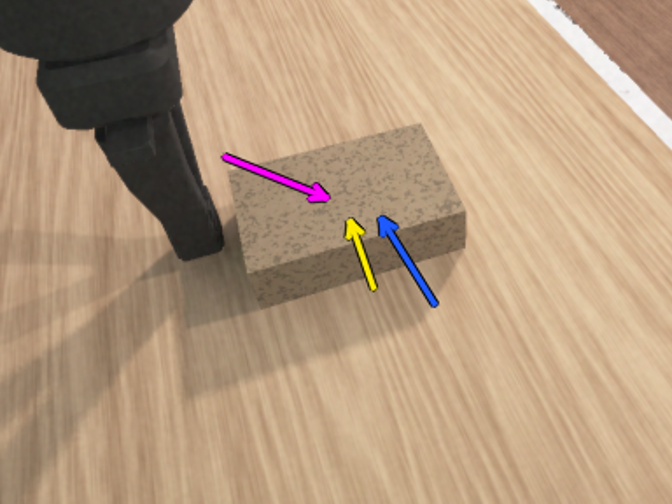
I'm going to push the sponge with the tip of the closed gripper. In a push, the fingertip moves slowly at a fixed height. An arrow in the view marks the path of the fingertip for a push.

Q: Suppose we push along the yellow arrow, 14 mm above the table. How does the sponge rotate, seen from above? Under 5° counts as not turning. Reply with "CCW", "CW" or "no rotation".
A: no rotation
